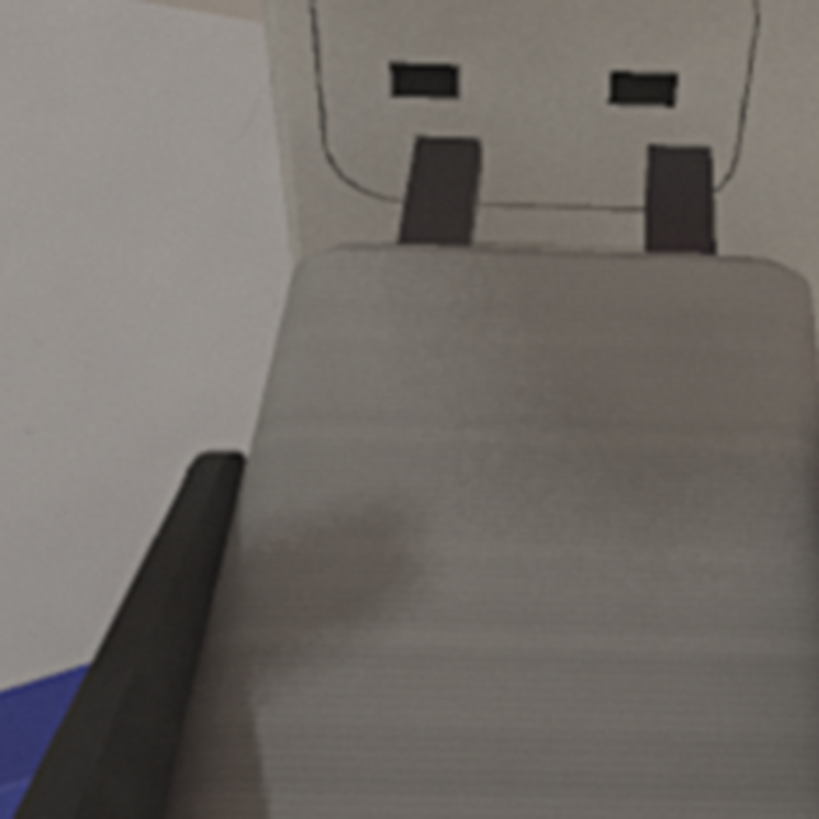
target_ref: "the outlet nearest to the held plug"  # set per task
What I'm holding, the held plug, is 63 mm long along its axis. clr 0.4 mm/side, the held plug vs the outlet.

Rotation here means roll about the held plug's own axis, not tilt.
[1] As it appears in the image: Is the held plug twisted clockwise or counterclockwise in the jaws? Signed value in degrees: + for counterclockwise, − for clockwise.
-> -2
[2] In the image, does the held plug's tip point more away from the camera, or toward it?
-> away
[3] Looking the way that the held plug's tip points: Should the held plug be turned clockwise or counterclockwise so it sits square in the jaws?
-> counterclockwise
